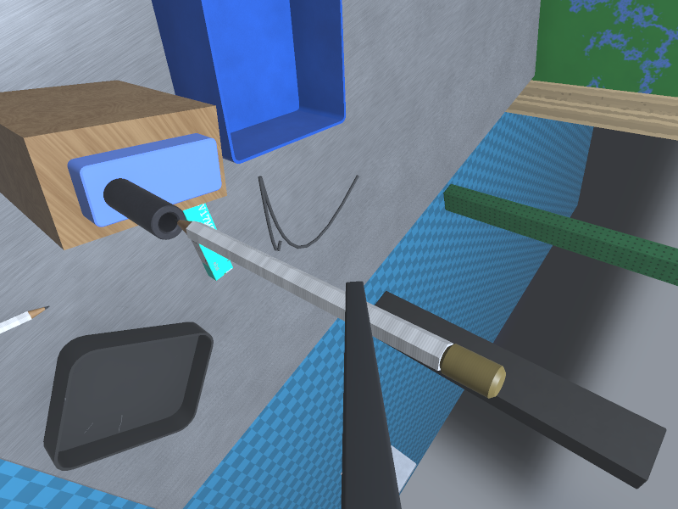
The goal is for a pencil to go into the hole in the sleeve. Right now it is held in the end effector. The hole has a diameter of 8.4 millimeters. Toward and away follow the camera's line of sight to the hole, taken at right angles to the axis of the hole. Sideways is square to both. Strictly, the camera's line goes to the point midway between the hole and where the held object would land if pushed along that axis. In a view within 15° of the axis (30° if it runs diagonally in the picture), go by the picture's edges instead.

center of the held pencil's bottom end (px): (175, 220)
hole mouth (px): (169, 223)
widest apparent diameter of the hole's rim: 21 px
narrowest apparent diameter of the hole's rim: 18 px
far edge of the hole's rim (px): (176, 227)
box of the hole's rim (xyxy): [159, 213, 178, 232]
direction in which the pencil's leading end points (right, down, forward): [-0.76, -0.32, 0.57]
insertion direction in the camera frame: [-0.75, -0.35, 0.57]
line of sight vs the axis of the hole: 34.4 degrees
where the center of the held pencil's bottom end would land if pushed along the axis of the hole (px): (165, 214)
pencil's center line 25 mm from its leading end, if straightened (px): (211, 241)
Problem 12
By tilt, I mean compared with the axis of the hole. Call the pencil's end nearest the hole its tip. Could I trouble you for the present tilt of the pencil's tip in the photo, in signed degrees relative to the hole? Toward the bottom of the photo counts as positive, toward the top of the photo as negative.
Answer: +1.9°
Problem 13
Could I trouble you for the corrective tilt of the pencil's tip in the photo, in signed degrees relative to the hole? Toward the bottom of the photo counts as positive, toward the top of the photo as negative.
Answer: -1.9°
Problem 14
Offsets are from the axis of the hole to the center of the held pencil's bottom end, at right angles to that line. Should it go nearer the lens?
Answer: No
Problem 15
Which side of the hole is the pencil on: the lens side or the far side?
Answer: the lens side
